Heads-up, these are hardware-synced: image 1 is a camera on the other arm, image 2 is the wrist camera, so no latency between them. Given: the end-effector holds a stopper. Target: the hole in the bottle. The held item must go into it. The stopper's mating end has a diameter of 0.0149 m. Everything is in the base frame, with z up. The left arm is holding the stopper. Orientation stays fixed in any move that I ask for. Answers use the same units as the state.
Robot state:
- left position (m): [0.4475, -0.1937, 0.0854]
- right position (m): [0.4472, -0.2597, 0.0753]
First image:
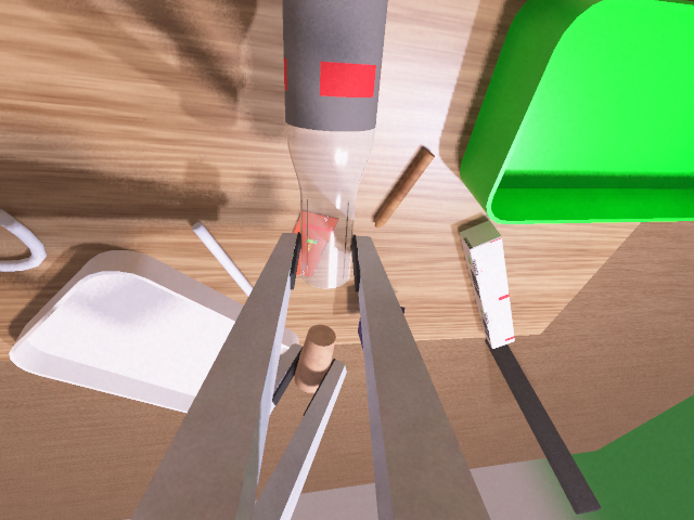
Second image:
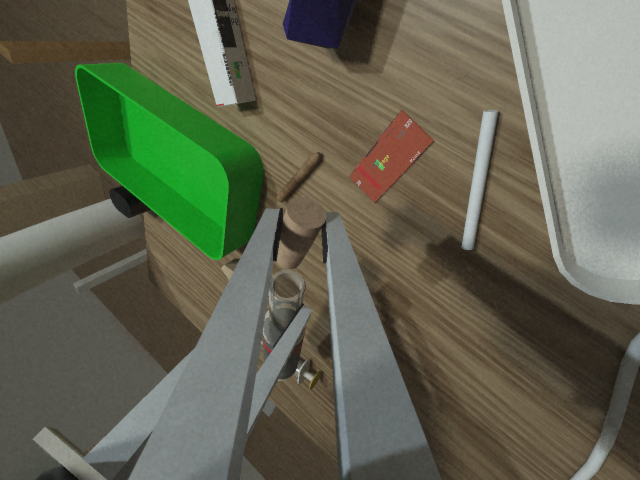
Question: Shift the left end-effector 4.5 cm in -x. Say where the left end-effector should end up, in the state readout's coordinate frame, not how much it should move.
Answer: [0.4025, -0.1937, 0.0854]
